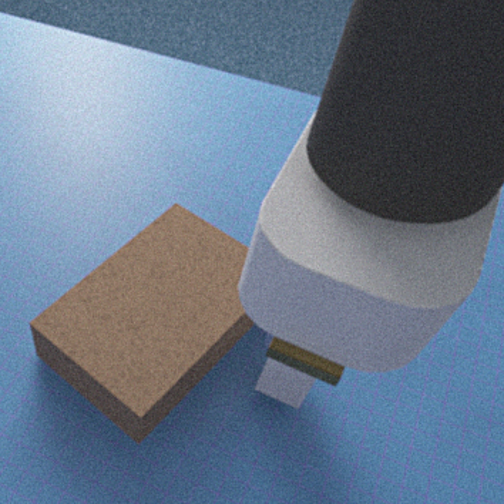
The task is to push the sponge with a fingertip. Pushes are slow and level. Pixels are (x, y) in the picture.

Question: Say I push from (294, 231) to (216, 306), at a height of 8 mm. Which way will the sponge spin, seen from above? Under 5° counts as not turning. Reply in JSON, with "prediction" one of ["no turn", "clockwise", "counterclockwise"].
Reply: {"prediction": "clockwise"}
